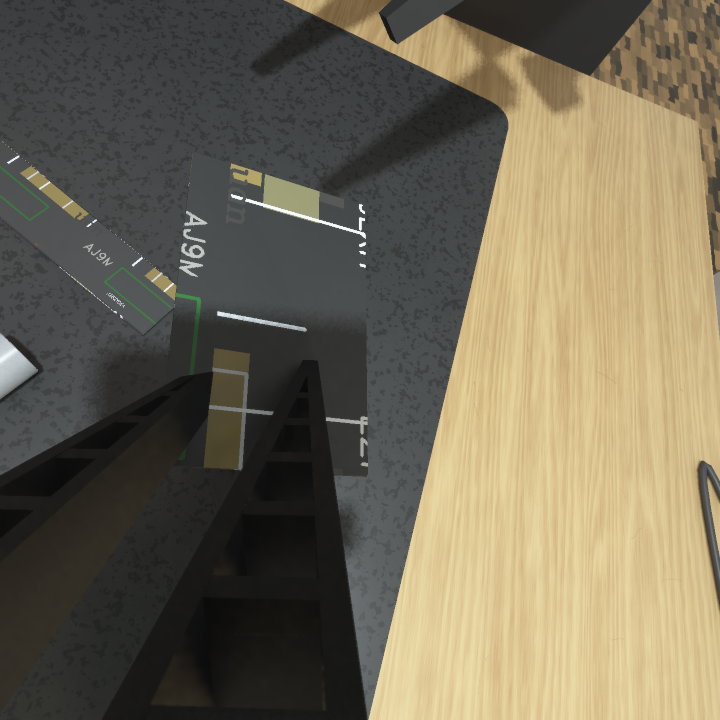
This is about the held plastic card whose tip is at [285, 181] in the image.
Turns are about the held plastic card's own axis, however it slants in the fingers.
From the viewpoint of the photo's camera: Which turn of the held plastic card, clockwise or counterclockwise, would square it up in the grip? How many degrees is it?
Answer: Counterclockwise, 30°
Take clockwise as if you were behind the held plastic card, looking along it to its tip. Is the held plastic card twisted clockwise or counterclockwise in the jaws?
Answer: Clockwise
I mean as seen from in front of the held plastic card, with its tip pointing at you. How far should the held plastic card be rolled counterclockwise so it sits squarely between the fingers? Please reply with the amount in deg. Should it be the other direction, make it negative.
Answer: -30
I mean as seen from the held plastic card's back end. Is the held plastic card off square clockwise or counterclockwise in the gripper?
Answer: Clockwise
